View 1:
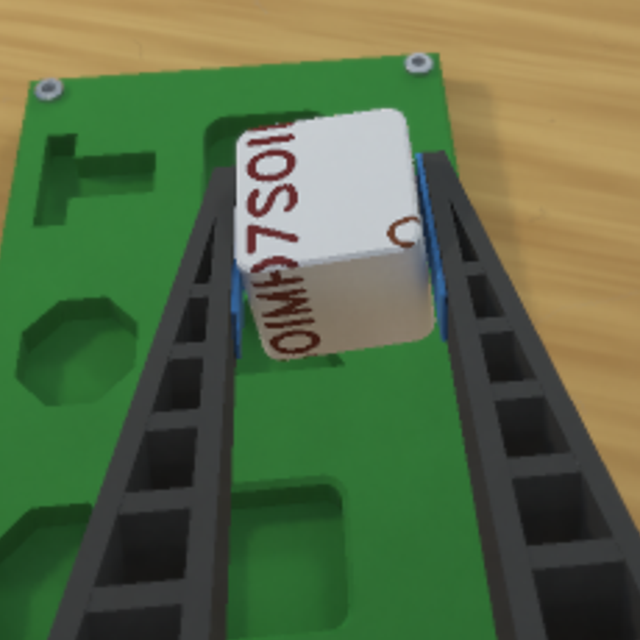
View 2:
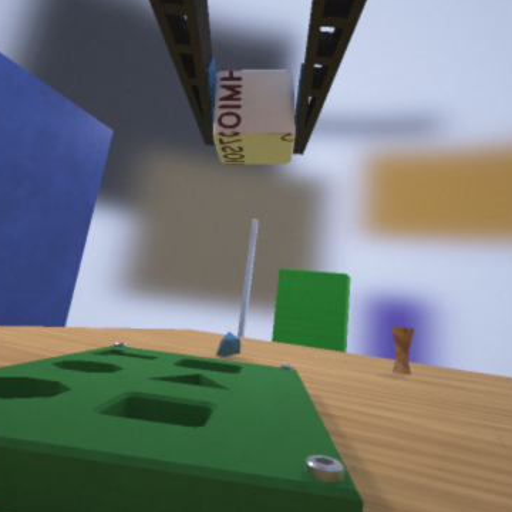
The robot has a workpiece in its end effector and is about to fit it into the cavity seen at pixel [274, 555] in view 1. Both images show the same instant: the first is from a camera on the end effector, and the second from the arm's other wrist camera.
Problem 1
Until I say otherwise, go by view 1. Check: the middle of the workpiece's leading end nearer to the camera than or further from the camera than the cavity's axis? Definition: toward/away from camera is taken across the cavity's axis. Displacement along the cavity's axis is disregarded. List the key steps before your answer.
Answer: View 1: lower end at (345, 277), cavity at (274, 555)
View 2: lower end at (254, 151), cavity at (160, 407)
Let g be the gap along the axis, d the offset away from view 1's camera, and s the offset to the right in view 1
s ≈ 14.5 mm
In view 1 it looks 31.8 mm out along the axis: 0.42 g + 0.91 d - 0.06 s = 31.8
In view 2 it looks 70.0 mm out along the axis: 0.98 g + 0.21 d - 0.04 s = 70.0
Solving: g = 71.4 mm, d = 3.0 mm
Answer: further
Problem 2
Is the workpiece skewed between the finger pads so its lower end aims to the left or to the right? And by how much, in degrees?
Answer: 6 degrees right
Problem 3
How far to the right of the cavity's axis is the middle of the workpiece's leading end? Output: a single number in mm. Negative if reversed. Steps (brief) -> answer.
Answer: Lower end at (345, 277), cavity at (274, 555)
Gap along the axis ≈ 71.5 mm
Pushed straight in, it lands at (357, 525)
Its miss has a component of 85.4 px to the right
Scale that way ≈ 5.91 px/mm
Offset = 85.4 / 5.91 = 14.5 mm
Answer: 14.5
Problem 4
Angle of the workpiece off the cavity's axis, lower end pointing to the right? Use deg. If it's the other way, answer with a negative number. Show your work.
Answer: Lower end at (345, 277)
20 mm back along its center line: (324, 186)
If it were straight, that would be at (341, 184)
The difference has a component of 17.1 px to the left
At about 7.76 px/mm, that's 17.1 / 7.76 = 2.2 mm
Its upper end leans asin(2.2 / 20) = 6° that way, so its lower end points to the right
Answer: 6
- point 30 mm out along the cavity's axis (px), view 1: (262, 465)
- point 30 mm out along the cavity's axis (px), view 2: (182, 283)
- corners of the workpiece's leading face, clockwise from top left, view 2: (213, 135), (293, 135), (289, 164), (222, 164)
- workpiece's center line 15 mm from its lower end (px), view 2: (255, 106)
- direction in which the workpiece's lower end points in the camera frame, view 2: [-0.01, 0.96, -0.28]
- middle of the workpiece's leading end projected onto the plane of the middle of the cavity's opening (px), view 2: (220, 411)
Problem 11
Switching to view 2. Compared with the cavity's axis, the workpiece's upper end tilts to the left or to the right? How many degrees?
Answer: 6 degrees left
